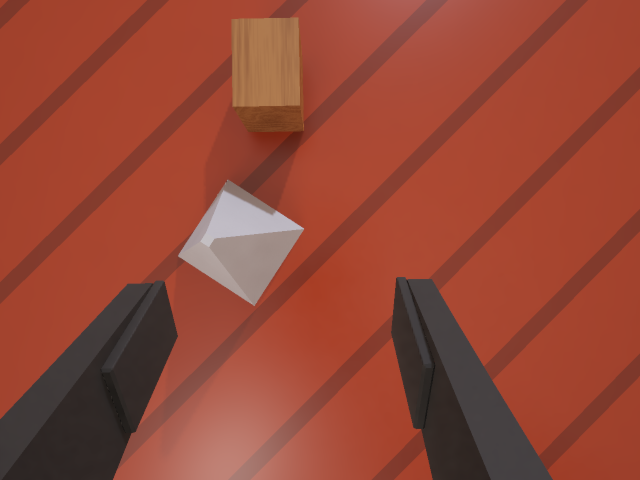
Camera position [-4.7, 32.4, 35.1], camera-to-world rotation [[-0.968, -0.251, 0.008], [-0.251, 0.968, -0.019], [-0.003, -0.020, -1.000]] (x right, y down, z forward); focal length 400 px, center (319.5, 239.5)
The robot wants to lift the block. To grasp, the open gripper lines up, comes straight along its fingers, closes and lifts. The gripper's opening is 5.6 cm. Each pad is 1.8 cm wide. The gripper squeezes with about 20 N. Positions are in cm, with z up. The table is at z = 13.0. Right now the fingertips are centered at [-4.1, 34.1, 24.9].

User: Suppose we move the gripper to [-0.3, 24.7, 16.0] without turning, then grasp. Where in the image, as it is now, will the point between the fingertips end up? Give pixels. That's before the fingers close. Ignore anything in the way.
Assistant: [272, 70]

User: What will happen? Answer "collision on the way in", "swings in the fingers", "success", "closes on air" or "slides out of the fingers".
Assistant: success

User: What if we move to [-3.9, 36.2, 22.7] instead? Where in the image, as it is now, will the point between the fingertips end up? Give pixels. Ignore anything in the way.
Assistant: [263, 362]

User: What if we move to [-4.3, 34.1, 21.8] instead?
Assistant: [296, 294]

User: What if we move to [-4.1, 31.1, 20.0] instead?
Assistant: [314, 211]

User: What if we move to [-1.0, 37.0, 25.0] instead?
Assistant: [131, 388]
